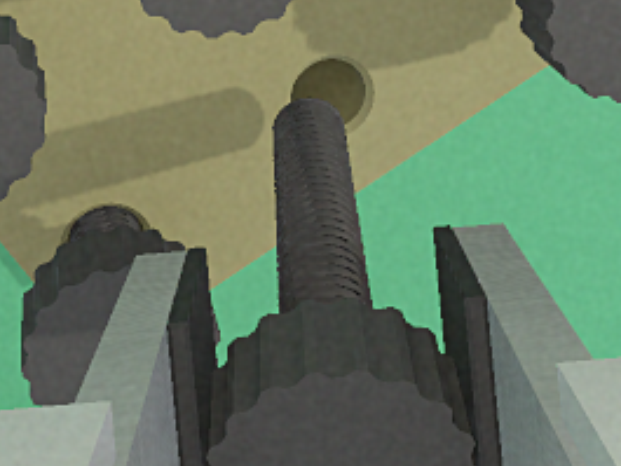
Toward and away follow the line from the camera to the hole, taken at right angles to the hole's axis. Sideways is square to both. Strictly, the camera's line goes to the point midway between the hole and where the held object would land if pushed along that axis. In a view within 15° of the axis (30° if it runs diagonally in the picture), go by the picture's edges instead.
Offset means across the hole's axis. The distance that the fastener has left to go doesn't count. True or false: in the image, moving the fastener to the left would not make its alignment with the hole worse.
False

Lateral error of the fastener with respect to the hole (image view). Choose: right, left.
Left

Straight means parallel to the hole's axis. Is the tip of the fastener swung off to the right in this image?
Yes.
